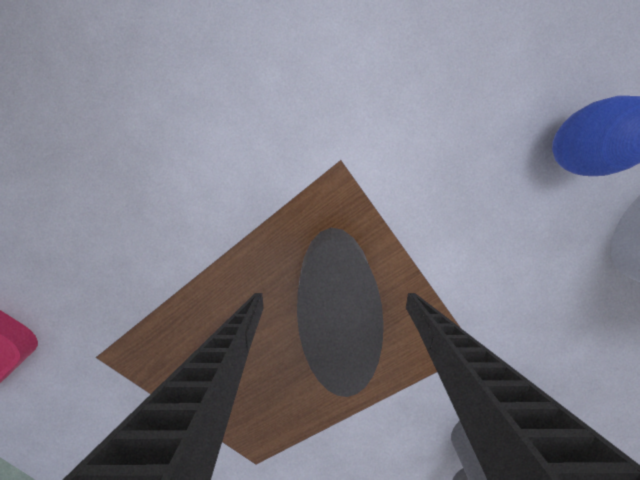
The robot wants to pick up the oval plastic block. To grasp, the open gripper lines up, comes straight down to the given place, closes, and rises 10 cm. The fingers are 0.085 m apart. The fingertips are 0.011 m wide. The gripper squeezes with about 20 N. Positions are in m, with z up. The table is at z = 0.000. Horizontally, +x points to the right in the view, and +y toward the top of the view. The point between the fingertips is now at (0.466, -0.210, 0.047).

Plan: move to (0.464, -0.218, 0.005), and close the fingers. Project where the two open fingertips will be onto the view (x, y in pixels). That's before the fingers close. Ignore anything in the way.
(271, 277) and (383, 277)

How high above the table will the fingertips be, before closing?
0.005 m

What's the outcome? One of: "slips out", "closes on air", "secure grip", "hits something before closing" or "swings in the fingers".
secure grip

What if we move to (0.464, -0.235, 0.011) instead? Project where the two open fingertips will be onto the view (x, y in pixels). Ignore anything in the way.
(272, 300) and (382, 300)

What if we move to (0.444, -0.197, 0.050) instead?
(219, 285) and (371, 285)

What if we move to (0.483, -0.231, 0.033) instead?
(294, 314) and (420, 314)

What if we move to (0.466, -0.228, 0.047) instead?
(265, 324) and (402, 324)

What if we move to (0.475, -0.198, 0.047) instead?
(275, 282) and (423, 282)

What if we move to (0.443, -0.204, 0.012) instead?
(240, 265) and (359, 265)

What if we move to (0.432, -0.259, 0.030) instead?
(227, 343) and (343, 343)

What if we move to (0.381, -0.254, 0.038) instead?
(145, 347) and (269, 347)
